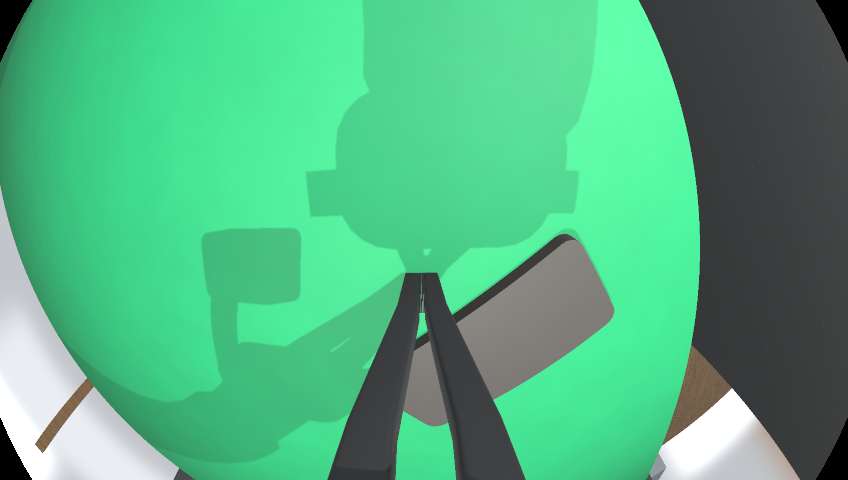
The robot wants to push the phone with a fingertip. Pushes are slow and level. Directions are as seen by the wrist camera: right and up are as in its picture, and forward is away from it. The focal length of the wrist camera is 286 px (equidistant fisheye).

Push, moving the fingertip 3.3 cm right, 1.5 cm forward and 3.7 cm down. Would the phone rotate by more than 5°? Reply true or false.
false

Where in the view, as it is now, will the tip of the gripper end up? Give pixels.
(482, 343)
